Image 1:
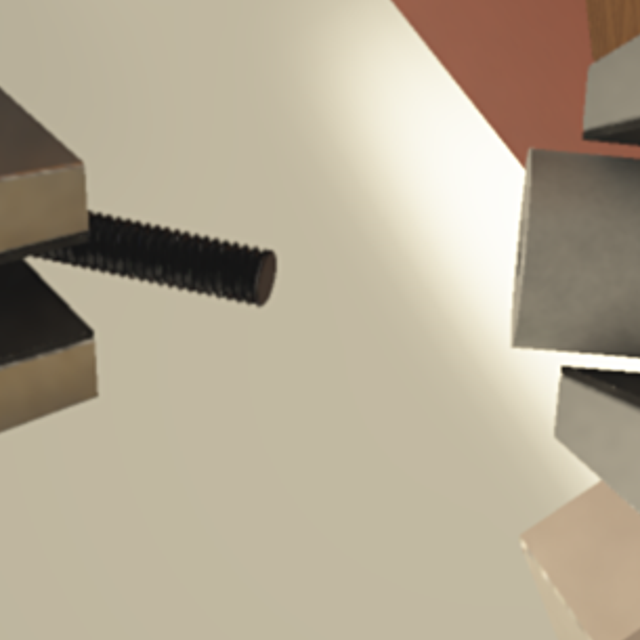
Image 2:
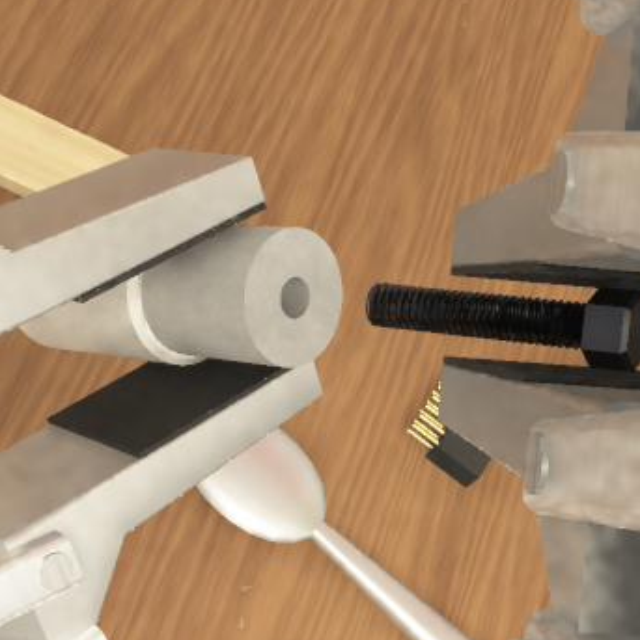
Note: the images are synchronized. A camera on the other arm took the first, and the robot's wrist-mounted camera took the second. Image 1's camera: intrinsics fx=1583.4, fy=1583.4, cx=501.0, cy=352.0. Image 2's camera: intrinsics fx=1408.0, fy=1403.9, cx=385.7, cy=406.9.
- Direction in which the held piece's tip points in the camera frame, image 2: [-0.87, -0.13, 0.47]
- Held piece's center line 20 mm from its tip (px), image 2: (544, 322)
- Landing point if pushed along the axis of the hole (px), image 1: (520, 301)
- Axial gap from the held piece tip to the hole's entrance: 20.8 mm
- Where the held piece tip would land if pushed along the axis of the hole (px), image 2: (243, 293)
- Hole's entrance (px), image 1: (520, 248)
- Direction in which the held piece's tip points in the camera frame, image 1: [0.97, 0.21, -0.12]
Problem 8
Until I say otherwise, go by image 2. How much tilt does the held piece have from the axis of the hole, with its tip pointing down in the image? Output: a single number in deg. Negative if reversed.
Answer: -1
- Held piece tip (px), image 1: (268, 279)
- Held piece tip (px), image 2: (376, 304)
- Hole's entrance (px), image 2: (295, 297)
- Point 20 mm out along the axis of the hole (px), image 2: (420, 308)
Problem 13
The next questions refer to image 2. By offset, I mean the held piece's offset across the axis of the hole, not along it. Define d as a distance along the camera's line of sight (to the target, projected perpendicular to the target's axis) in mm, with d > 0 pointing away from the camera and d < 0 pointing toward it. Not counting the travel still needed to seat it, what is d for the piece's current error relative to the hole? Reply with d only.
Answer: -8.9
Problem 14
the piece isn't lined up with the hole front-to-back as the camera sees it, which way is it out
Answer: forward, toward the camera
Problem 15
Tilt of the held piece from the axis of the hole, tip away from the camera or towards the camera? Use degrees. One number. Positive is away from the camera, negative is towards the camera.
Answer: -12
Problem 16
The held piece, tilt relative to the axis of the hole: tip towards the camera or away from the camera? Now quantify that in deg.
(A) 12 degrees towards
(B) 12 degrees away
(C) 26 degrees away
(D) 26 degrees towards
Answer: A
